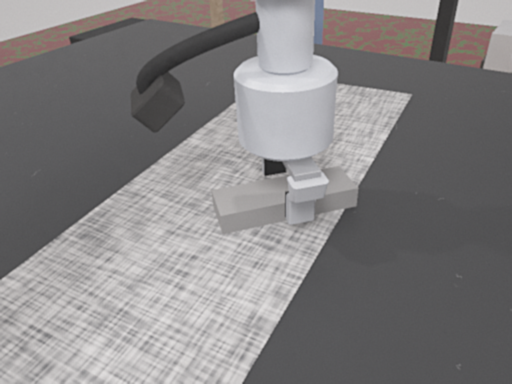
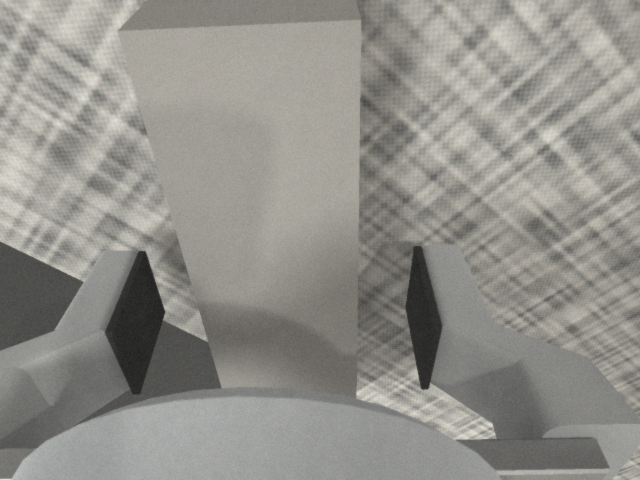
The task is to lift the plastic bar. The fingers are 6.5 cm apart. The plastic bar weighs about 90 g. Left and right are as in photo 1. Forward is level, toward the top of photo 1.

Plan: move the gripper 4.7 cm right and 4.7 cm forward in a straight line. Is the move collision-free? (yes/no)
no
